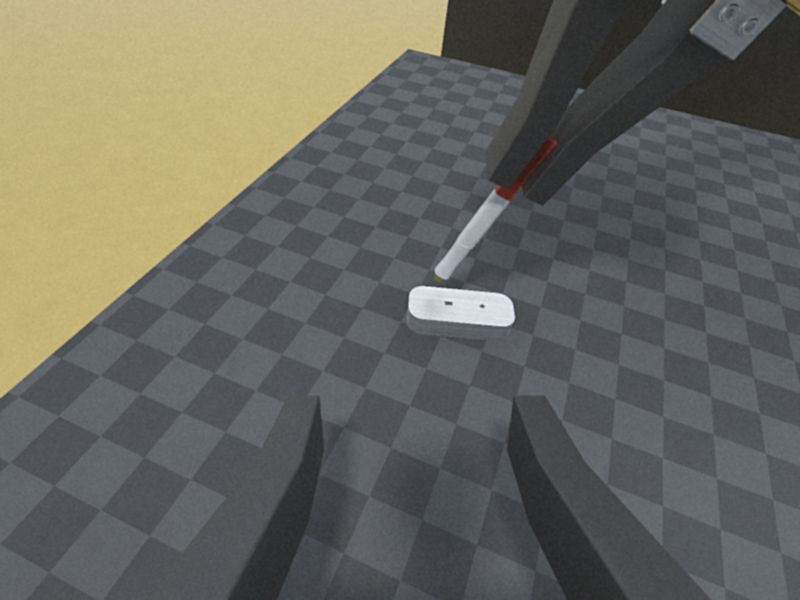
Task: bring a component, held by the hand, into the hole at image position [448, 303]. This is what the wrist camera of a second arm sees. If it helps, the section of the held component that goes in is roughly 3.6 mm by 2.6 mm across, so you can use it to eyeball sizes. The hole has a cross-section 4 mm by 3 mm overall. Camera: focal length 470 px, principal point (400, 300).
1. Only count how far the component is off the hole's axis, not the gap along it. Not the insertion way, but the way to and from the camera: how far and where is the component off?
6.3 mm too far from the camera
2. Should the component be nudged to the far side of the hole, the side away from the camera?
No
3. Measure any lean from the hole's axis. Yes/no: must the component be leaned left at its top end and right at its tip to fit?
yes
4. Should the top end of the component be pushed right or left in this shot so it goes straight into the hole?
Left.
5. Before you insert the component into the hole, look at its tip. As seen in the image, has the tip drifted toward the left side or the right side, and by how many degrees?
The left side, 20.8 degrees
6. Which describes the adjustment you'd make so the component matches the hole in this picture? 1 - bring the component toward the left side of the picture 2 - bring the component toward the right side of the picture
2
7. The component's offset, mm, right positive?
-8.1 mm
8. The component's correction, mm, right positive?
8.1 mm
